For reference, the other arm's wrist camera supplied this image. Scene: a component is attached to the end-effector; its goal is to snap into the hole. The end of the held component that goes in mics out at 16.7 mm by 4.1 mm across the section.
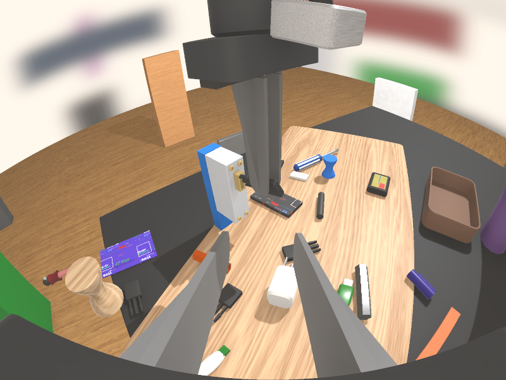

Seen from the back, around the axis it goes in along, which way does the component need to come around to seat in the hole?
Clockwise

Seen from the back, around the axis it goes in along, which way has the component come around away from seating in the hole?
Counterclockwise

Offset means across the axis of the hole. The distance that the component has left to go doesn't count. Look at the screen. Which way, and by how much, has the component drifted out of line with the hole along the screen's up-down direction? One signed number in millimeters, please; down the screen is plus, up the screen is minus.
-2.5 mm

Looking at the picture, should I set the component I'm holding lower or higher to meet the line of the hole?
lower

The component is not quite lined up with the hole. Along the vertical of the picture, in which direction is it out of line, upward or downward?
Upward

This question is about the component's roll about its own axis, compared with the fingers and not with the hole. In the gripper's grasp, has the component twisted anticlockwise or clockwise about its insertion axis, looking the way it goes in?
Anticlockwise

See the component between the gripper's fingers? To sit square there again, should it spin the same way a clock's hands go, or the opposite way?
It should spin the same way as a clock's hands, by 25°.

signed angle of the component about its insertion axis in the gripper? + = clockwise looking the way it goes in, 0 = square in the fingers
-25°

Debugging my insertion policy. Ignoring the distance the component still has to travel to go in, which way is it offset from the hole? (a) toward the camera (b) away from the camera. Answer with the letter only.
a

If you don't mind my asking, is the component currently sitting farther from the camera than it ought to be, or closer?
closer

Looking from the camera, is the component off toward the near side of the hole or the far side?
Near side

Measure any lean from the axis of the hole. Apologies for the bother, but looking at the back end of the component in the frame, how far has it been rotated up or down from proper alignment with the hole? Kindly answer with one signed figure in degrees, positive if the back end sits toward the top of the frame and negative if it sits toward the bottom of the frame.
+10°

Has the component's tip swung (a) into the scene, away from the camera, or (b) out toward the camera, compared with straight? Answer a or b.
a

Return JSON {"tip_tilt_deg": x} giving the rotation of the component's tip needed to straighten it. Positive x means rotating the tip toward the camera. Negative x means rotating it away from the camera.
{"tip_tilt_deg": 3}

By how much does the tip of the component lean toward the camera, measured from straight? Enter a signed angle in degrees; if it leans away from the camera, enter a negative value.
-3°
